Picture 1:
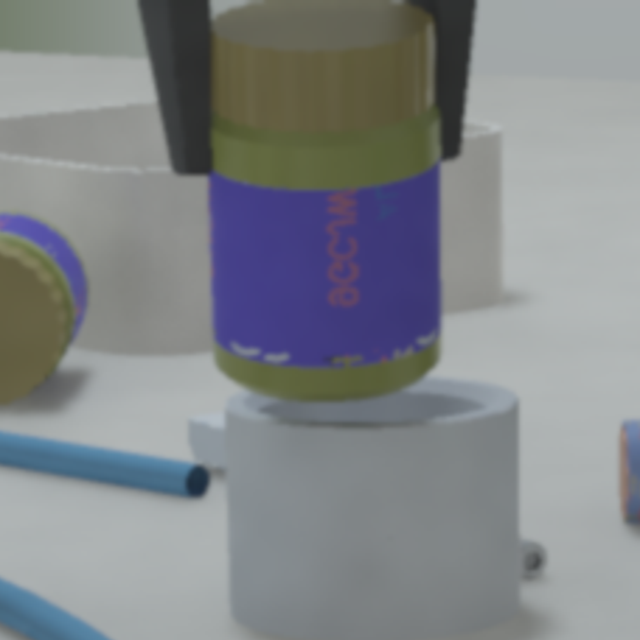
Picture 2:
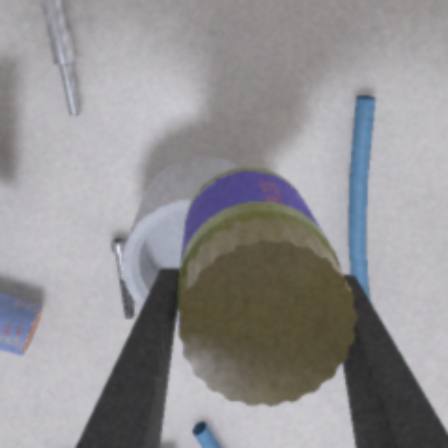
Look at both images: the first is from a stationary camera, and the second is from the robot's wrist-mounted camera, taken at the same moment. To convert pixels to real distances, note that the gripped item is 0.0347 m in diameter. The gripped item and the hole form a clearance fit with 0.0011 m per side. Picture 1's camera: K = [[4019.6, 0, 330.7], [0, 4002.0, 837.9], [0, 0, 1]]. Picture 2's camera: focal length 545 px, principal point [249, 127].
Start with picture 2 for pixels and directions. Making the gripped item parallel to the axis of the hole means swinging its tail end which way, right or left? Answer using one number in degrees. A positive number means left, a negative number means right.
+3

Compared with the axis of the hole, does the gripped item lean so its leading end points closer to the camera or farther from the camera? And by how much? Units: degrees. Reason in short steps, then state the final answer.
If it were straight, the gripped item would be seen about 28° from end-on
It's seen about 20° from end-on
Its tail end leans 28 - 20 = 8° closer to the camera, so its leading end points farther from the camera
Final answer: 8° farther

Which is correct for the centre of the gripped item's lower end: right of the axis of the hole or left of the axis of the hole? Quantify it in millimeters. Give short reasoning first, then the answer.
Leading end at [247, 225], hole at [198, 268]
Gap along the axis ≈ 9.0 mm
Pushed straight in, it lands at [246, 210]
Its miss has a component of 45.1 px right
Scale that way ≈ 3.33 px/mm
Offset = 45.1 / 3.33 = 13.5 mm
Final answer: 13.5 mm right

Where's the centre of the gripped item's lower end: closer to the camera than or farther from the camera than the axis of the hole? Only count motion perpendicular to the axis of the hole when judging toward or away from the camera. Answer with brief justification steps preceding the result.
Picture 2: leading end at [247, 225], hole at [198, 268]
Picture 1: leading end at [327, 368], hole at [371, 399]
Let g be the gap along the axis, d the offset away from picture 2's camera, and s the offset to the right in picture 2
s ≈ 13.6 mm
In picture 2 it looks -13.0 mm out along the axis: 0.54 g + 0.84 d - 0.06 s = -13.0
In picture 1 it looks 4.7 mm out along the axis: 0.98 g + 0.17 d - 0.05 s = 4.7
Solving: g = 9.0 mm, d = -20.3 mm
Final answer: closer
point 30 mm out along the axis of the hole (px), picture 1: [368, 209]
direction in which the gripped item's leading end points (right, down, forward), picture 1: [0.02, 0.90, 0.43]
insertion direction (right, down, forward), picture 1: [0.02, 0.96, 0.28]
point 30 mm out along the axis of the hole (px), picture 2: [189, 334]
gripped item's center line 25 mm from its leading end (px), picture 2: [255, 262]
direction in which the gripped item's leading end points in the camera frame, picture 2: [-0.08, -0.16, 0.98]
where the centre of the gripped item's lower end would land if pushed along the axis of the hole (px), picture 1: [328, 427]
